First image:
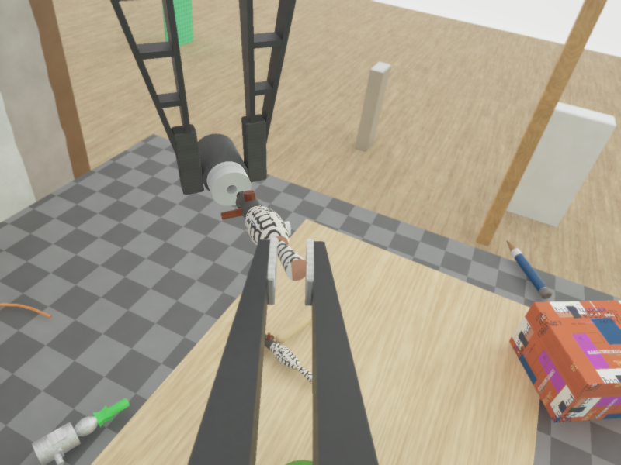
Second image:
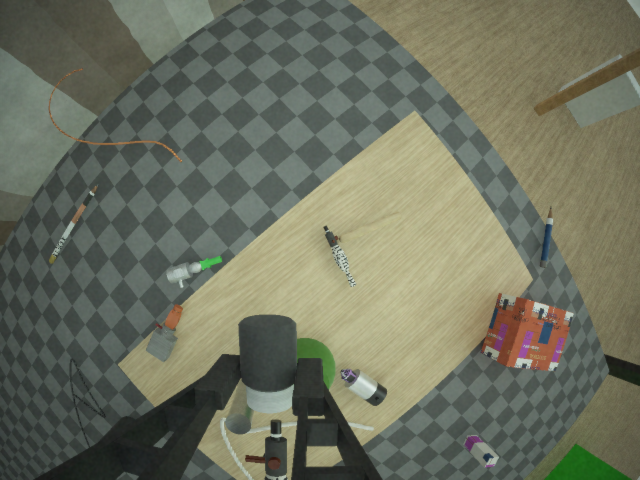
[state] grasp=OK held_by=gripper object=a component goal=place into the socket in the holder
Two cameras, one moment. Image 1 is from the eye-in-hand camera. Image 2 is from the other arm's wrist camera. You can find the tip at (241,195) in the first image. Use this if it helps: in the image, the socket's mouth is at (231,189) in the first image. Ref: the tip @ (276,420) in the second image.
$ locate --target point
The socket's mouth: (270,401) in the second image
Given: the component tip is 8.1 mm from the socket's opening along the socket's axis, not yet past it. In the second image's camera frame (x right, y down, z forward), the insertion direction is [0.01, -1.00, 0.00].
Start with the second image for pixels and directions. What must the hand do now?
Tilt the component's rear end 3° right and 17° away from the camera, pivoting on its tip. Move the component 2 mm left and 2 mm away from the camera. Then guide it straight in.
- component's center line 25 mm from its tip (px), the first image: (256,215)
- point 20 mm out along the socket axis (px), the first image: (244,216)
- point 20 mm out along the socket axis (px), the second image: (272,440)
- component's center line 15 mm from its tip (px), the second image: (275,454)
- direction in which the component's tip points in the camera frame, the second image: [0.02, -0.95, 0.31]
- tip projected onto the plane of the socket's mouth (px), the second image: (275,404)
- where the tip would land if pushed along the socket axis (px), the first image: (236,185)
